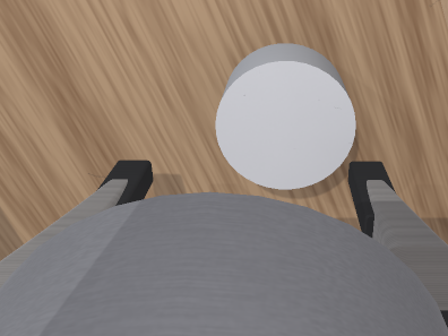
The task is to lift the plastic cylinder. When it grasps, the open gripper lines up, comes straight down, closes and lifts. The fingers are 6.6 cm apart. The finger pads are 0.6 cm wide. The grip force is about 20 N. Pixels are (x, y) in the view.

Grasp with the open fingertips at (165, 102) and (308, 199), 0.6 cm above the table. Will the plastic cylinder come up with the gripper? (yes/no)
no
